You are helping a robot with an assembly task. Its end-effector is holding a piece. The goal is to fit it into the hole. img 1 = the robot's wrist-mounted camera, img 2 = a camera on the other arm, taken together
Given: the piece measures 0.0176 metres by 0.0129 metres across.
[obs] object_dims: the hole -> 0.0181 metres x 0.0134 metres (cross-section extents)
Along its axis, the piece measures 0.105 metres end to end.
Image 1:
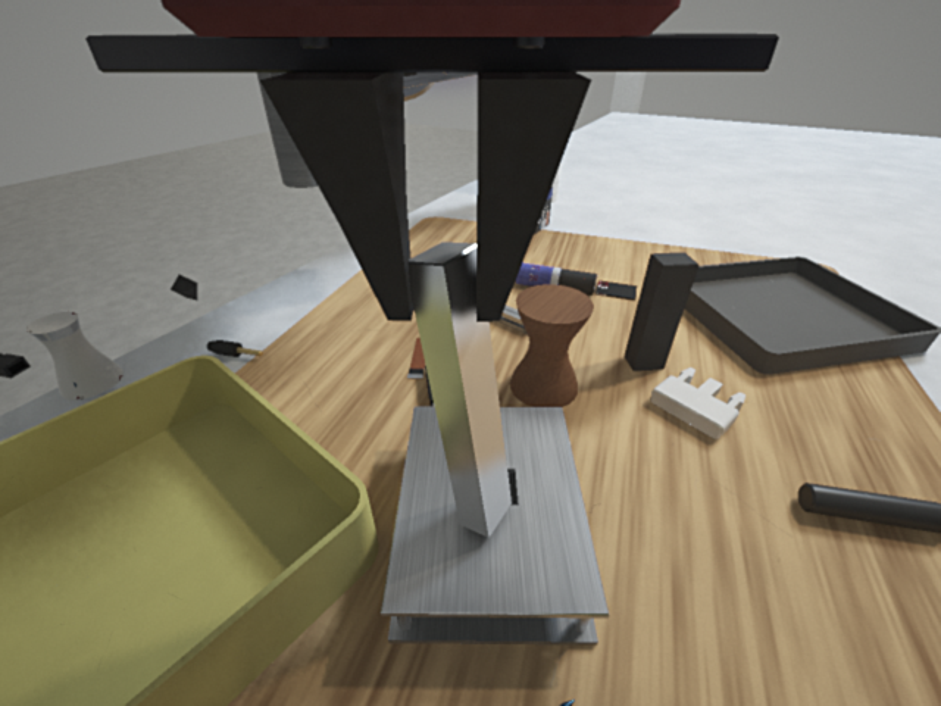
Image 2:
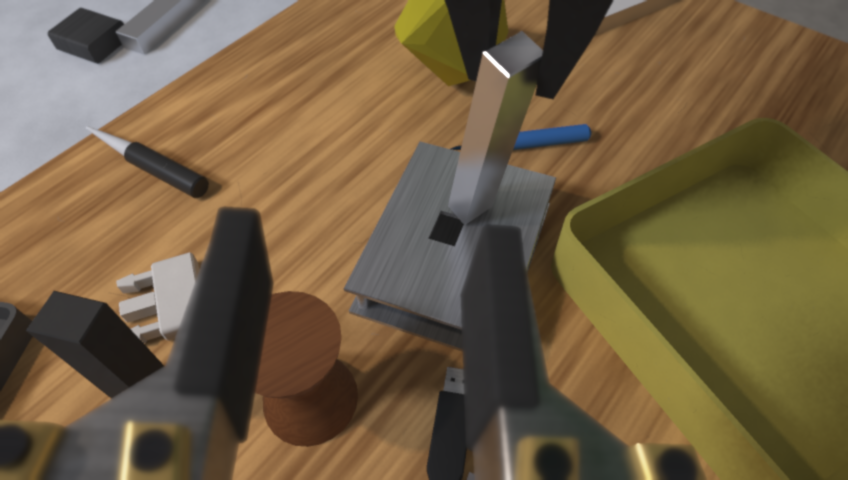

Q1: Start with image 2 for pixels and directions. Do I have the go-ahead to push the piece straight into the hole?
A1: Not yet. Swing the piece's upper end 5° left and 9° farther from the camera, pivoting on its leading end. Twist it 32° counterclockwise, as seen from its upper end. Move the piece 10.1 mm left and 12.5 mm closer to the camera. Then push it straight in.
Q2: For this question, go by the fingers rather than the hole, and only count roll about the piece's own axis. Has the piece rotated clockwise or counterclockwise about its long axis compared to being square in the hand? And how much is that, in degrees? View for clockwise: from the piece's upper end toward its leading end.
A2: clockwise, 32°
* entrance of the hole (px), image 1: (500, 485)
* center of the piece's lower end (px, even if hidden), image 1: (486, 514)
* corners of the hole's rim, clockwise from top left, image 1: (484, 468), (515, 468), (518, 505), (485, 504)
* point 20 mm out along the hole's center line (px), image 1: (503, 454)
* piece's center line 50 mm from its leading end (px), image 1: (469, 412)
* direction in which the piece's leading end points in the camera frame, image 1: [0.13, 0.86, 0.49]
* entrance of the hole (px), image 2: (447, 228)
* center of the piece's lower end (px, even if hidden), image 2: (469, 206)
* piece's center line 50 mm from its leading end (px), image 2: (487, 148)
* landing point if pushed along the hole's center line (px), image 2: (469, 209)
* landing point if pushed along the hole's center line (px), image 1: (486, 517)
